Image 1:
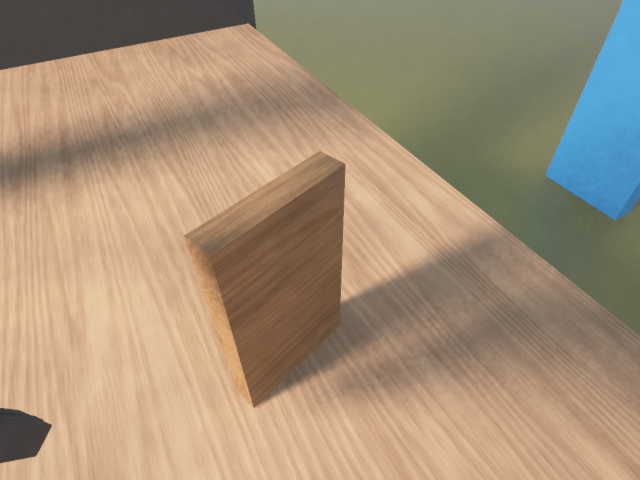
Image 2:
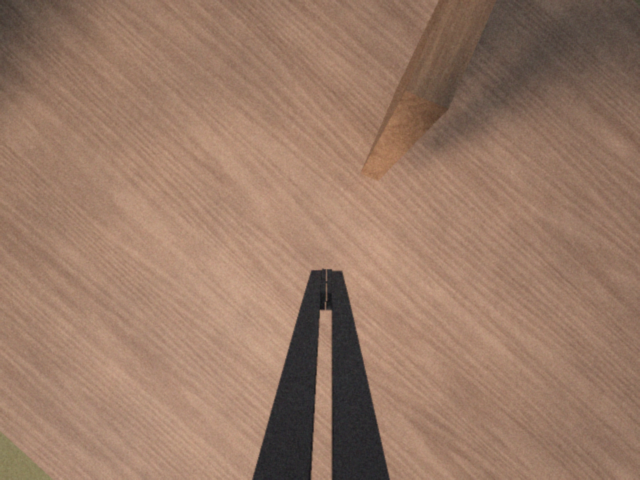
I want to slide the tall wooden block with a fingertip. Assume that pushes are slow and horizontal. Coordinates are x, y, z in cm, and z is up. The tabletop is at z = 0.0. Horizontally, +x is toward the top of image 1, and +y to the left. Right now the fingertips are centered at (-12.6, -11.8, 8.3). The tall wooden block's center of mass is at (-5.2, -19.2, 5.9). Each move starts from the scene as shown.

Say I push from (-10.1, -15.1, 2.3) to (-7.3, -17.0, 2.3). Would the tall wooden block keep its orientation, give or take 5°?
Yes

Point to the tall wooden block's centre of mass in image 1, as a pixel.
(283, 292)

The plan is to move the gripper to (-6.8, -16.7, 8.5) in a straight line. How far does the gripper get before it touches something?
About 6.4 cm

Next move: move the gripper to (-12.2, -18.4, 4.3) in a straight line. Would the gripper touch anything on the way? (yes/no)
no

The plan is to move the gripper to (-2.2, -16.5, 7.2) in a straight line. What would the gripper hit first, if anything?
Nothing

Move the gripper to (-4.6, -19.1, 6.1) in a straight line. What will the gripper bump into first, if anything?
The tall wooden block

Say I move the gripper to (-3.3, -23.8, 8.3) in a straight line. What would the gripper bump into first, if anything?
The tall wooden block
